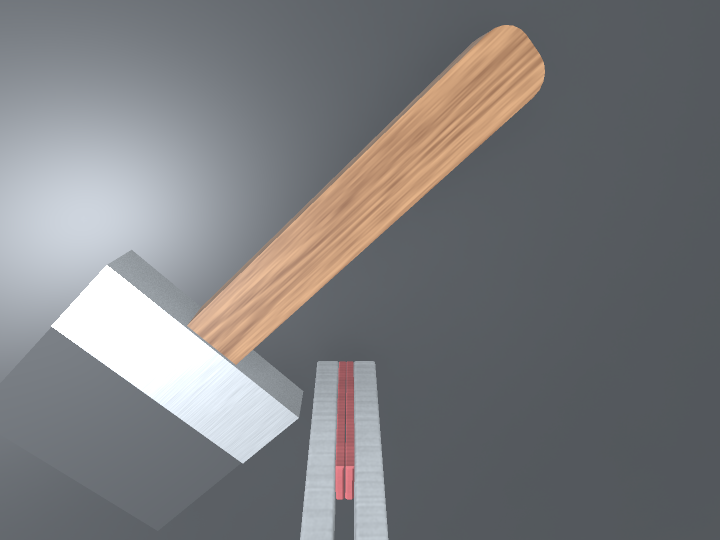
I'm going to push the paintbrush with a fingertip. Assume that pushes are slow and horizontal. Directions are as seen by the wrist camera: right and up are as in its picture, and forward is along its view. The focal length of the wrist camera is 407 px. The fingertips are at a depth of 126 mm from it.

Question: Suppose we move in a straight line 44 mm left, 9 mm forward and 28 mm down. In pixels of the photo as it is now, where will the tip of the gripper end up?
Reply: (215, 451)

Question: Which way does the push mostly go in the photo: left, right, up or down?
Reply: left

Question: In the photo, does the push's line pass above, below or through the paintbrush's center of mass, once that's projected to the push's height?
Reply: Below it

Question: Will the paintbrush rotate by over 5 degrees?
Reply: Yes
